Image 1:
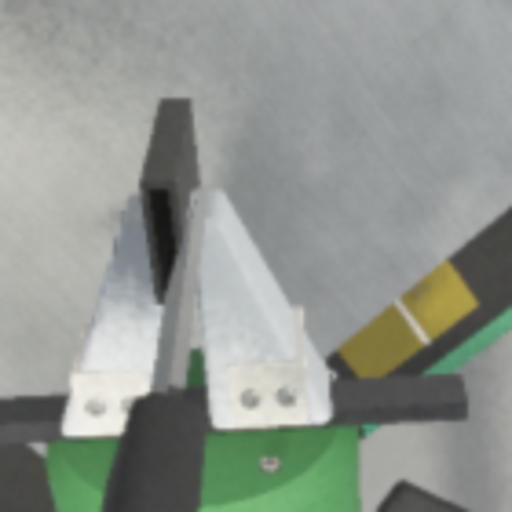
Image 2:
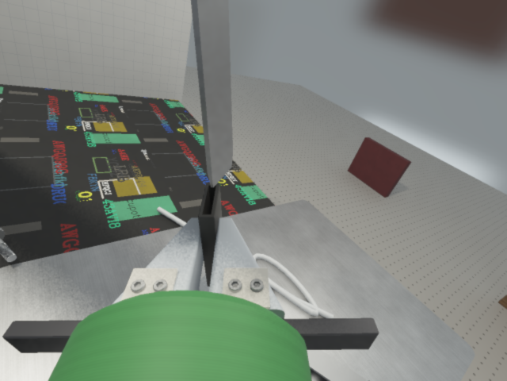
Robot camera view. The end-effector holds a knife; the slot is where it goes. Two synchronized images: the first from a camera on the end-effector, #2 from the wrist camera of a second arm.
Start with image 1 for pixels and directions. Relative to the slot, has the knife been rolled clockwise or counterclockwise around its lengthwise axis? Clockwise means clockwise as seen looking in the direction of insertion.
Clockwise

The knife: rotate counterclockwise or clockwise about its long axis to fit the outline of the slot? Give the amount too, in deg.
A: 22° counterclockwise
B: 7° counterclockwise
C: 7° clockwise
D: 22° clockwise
A
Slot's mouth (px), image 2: [209, 198]

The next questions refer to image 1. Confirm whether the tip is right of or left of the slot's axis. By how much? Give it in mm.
Right, 4 mm

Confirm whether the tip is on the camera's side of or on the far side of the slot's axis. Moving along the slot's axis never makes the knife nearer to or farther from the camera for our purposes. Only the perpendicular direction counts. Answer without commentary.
Camera's side

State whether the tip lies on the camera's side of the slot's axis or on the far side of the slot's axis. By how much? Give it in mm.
Camera's side, 8 mm
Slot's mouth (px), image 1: [165, 245]
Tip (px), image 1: [188, 232]
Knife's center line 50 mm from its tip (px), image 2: [215, 62]
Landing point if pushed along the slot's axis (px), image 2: [222, 191]
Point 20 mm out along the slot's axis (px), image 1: [157, 290]
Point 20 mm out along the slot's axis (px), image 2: [206, 162]
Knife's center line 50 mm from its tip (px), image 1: [169, 363]
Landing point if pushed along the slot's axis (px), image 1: [191, 214]
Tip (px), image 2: [221, 176]
